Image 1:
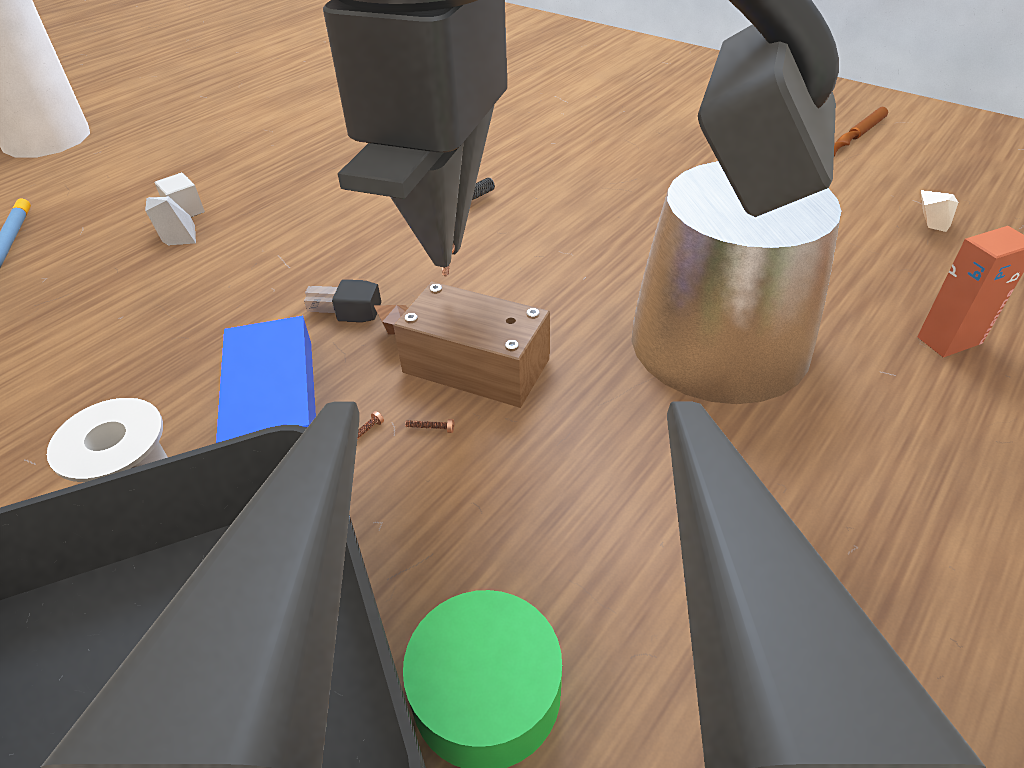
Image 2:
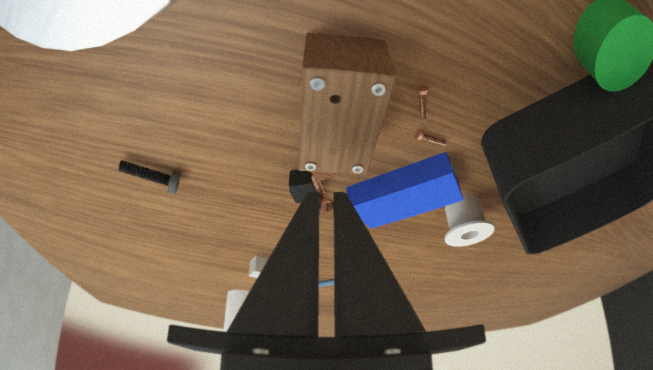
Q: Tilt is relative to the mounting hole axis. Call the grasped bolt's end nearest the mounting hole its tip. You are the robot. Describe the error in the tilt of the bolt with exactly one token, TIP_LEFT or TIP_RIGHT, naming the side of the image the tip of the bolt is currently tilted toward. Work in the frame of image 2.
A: TIP_LEFT

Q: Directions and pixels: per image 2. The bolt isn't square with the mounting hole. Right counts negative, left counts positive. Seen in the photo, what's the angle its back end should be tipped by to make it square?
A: 16°

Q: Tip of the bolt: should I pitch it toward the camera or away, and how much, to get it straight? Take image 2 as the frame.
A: Toward, 16°

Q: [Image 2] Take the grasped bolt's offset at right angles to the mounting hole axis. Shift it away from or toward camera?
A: Toward

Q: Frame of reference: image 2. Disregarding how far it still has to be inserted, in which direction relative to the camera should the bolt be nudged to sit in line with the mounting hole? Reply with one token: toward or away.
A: toward

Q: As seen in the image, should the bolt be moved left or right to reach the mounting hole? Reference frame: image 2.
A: Right
